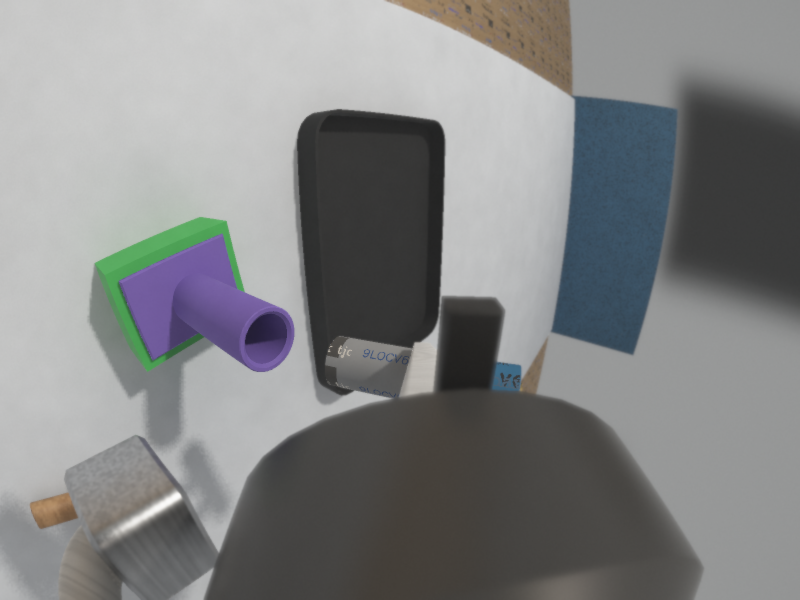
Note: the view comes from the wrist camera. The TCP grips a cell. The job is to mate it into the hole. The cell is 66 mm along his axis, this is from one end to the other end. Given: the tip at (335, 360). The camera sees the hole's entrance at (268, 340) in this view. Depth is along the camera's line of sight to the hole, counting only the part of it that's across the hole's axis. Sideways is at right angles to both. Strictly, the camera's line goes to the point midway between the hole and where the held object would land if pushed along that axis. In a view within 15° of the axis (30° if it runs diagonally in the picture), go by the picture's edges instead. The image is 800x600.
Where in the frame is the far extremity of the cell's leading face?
(343, 366)

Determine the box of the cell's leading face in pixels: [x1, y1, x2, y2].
[324, 335, 345, 384]

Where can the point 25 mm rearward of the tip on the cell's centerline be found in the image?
(401, 373)

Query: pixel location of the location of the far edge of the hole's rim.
(285, 348)

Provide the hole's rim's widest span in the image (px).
52

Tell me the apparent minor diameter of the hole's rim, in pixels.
39

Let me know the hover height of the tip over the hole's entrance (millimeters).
17

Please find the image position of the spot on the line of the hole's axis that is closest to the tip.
(299, 356)

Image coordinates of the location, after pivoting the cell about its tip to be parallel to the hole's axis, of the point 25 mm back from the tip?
(389, 385)

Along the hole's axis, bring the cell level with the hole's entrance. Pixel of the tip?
(304, 345)

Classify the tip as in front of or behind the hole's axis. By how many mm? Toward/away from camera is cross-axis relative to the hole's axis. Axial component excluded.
18 mm behind

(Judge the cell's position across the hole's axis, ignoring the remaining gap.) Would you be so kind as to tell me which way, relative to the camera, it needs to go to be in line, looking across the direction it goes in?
Toward the camera

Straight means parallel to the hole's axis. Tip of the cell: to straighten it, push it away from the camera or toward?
Away
